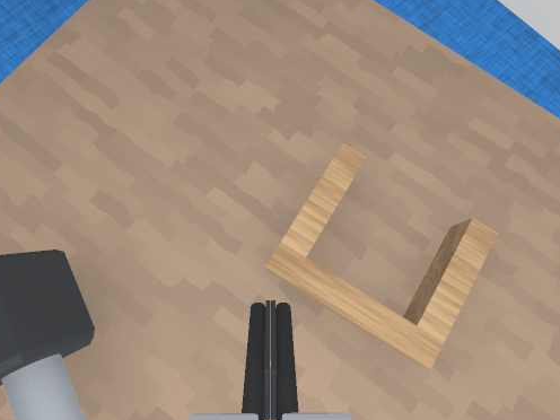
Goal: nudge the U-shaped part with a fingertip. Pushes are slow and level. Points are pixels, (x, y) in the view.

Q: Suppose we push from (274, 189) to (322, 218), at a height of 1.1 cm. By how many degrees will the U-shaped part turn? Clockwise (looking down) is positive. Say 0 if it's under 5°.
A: 0
